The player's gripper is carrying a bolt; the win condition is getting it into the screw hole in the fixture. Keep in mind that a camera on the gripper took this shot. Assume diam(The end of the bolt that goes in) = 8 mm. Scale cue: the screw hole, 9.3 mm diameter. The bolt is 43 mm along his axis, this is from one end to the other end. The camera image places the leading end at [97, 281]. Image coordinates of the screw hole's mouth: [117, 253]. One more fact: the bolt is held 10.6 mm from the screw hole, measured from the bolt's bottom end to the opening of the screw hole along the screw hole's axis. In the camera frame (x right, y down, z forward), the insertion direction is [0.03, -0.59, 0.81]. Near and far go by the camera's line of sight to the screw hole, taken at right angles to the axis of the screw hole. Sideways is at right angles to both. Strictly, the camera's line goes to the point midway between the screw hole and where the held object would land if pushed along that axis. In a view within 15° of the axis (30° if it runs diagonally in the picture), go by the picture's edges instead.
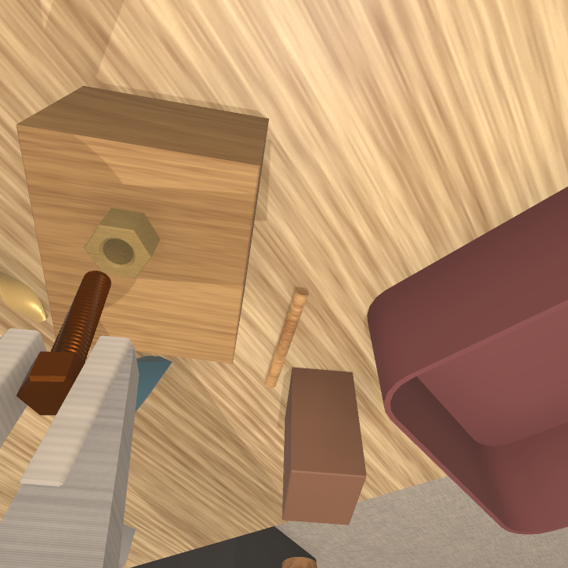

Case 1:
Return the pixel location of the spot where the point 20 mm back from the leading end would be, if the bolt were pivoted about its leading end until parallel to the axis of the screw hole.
[68, 326]
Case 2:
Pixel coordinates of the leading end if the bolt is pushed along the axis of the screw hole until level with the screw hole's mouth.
[110, 261]
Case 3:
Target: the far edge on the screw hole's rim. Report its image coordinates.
[111, 263]
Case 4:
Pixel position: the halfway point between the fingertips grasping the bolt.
[75, 351]
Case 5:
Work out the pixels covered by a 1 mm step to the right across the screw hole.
3.5
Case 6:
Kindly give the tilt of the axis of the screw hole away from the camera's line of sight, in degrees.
38
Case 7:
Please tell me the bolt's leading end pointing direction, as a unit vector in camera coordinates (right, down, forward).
[-0.10, -0.59, 0.80]
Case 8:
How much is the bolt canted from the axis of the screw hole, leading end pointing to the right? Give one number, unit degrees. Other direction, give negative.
-6
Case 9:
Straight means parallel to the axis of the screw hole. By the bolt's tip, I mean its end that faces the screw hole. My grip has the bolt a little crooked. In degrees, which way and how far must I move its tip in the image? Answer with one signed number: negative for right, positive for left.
-6°
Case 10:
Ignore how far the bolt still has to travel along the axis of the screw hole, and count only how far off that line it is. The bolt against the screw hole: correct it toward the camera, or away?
toward the camera
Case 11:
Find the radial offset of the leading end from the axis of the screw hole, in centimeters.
0.41
